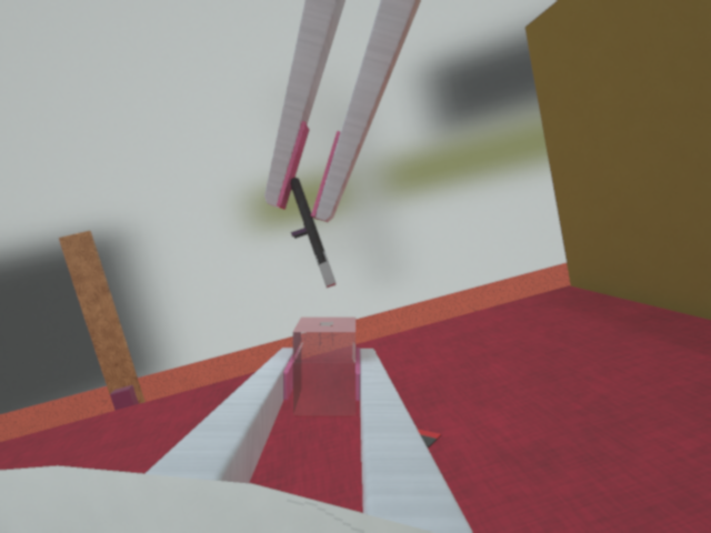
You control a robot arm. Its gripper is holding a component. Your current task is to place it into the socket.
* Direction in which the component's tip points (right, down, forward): [0.34, 0.92, -0.19]
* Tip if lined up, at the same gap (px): (326, 286)
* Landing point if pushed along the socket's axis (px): (331, 322)
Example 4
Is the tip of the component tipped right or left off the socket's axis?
Right
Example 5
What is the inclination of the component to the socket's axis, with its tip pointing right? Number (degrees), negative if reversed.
19
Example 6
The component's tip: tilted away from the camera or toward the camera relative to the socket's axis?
Toward
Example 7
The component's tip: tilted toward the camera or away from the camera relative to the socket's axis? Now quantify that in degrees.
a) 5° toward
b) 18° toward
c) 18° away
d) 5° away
b
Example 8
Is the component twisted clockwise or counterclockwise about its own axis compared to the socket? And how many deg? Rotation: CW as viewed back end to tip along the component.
Unclear from this view: probably between 4° clockwise and 25° counterclockwise. I'd look again from closer, or from another side.
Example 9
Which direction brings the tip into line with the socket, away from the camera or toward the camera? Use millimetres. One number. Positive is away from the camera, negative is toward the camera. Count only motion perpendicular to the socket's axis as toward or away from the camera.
-1.2
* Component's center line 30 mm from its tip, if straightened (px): (331, 179)
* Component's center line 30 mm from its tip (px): (298, 192)
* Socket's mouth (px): (326, 323)
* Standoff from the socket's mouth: 10.9 mm
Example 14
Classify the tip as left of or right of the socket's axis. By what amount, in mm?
Right, 1.4 mm
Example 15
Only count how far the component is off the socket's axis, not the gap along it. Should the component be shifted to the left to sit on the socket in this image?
Yes
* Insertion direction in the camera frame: [-0.01, 1.00, 0.10]
